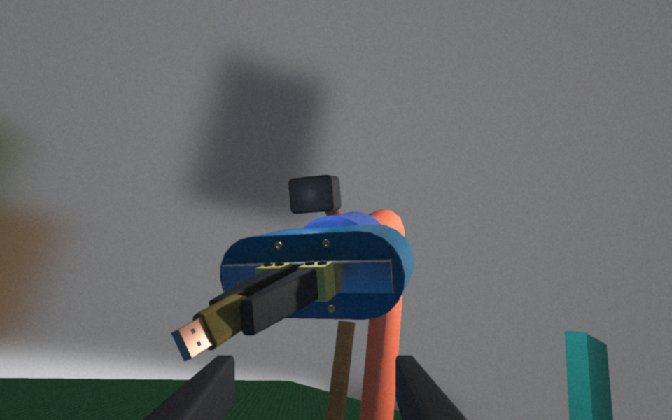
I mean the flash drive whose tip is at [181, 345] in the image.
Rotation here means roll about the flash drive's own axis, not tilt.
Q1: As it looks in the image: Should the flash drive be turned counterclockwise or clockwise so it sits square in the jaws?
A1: clockwise

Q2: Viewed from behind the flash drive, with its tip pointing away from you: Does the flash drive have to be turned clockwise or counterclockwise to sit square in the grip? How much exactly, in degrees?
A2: counterclockwise, 23°

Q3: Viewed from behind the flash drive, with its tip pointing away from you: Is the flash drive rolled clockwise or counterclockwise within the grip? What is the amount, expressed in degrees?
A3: clockwise, 23°

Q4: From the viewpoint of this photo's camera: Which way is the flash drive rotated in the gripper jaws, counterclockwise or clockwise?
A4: counterclockwise
